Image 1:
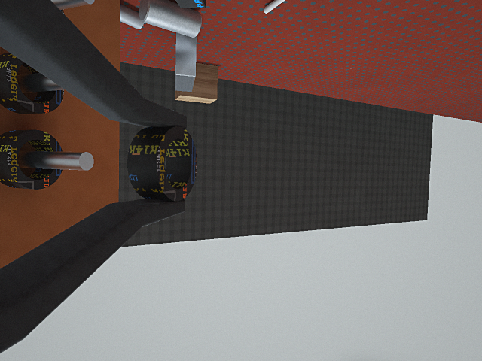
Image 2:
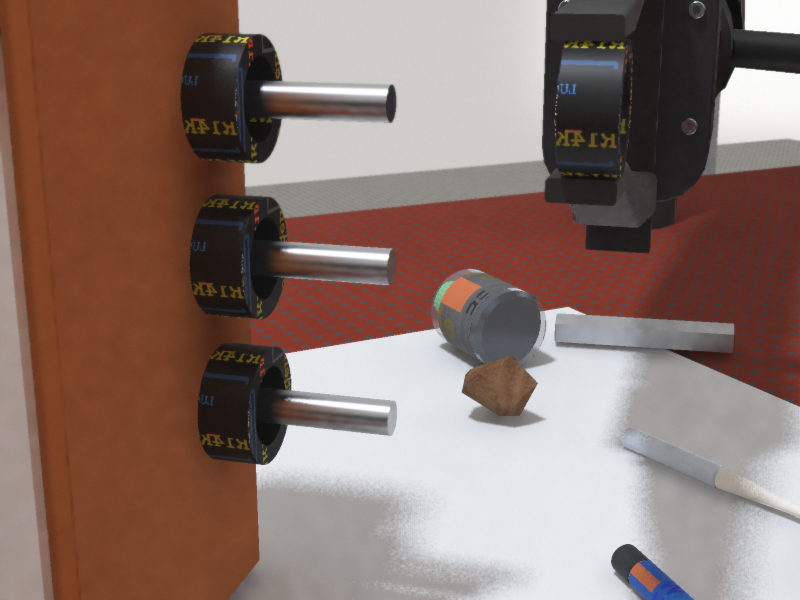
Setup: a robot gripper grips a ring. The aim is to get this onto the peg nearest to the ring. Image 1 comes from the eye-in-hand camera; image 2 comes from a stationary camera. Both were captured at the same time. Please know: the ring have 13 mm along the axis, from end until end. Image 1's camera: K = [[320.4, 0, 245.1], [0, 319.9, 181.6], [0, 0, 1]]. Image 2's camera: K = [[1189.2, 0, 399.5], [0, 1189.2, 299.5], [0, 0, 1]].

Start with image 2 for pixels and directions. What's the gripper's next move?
It's lined up and straight, so slide it straight on.

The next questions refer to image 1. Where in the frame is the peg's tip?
(86, 161)

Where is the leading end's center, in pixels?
(151, 163)

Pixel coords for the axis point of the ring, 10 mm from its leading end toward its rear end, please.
(171, 163)

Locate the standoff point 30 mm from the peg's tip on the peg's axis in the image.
(138, 162)

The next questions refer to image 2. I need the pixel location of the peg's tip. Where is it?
(391, 103)

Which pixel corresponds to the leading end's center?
(564, 107)

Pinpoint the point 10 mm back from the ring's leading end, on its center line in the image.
(609, 108)

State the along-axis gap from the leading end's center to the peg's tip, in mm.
39.4

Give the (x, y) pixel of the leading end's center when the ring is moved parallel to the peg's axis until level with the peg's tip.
(395, 101)

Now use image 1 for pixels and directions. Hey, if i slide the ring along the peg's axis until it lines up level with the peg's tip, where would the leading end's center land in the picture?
(80, 161)
